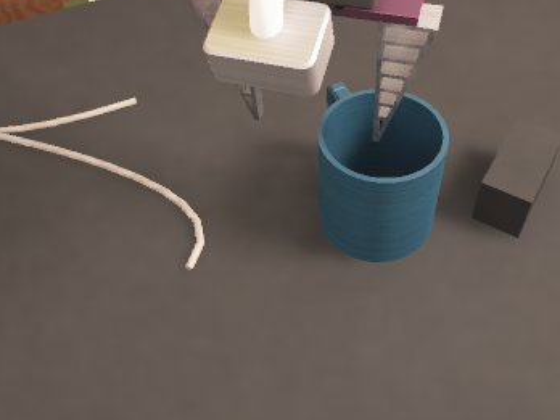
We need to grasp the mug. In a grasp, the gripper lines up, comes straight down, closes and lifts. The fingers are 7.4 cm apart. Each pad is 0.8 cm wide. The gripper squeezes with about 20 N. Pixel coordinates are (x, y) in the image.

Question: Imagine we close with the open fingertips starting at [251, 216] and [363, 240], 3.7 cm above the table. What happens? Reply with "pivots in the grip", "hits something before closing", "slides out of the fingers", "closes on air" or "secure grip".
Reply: closes on air
